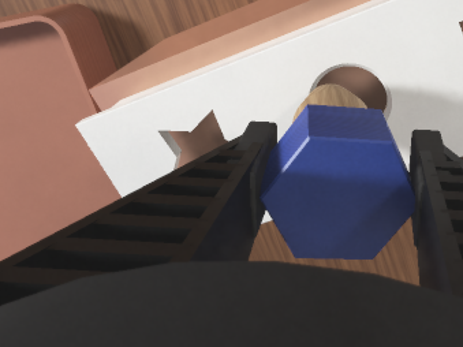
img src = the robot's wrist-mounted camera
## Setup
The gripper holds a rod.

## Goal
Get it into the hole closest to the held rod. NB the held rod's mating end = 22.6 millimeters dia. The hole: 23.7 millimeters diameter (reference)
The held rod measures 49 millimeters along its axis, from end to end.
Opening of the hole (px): (350, 102)
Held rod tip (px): (329, 106)
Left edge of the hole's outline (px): (313, 96)
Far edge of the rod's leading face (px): (325, 127)
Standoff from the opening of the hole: 3.7 mm
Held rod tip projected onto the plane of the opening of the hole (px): (330, 101)
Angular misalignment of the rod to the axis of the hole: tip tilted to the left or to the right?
Left
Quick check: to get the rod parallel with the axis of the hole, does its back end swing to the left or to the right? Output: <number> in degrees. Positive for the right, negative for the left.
-8.8
